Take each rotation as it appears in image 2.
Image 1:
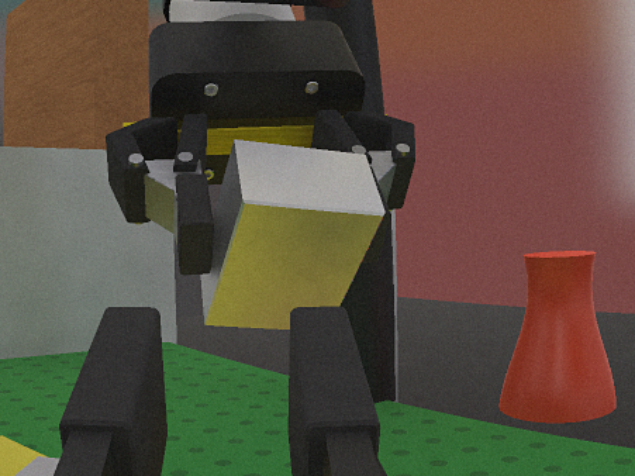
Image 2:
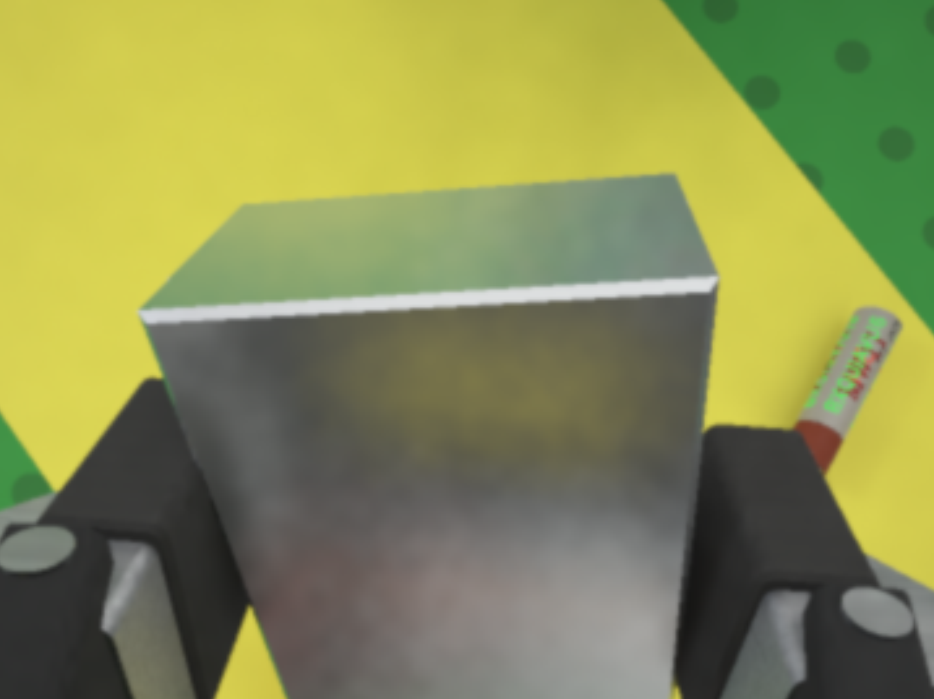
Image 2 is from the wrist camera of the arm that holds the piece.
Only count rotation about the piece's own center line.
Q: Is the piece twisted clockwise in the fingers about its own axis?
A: No
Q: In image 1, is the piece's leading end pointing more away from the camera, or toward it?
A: Toward
